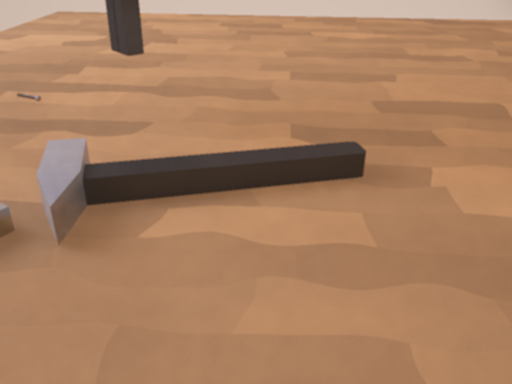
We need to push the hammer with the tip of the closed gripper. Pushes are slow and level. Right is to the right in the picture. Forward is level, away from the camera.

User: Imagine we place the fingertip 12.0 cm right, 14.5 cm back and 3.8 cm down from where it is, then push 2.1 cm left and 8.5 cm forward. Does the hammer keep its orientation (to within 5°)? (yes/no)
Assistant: no
